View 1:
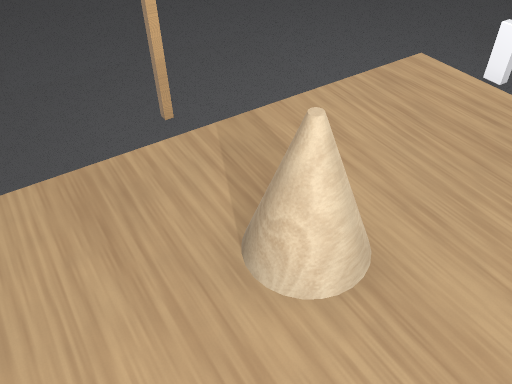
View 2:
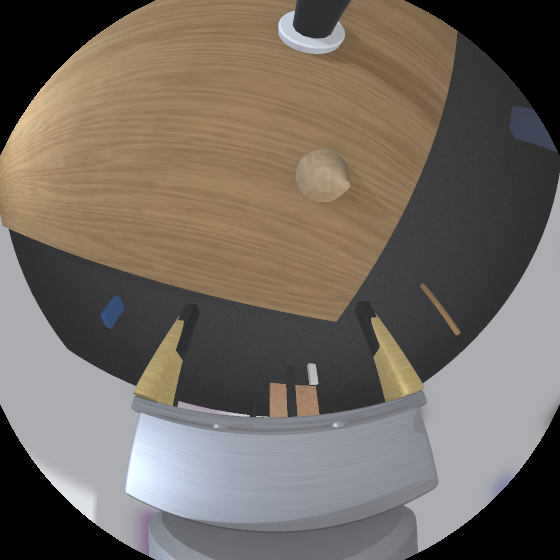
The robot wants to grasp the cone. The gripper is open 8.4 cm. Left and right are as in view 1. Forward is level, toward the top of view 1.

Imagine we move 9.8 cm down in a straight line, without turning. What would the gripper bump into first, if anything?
Nothing
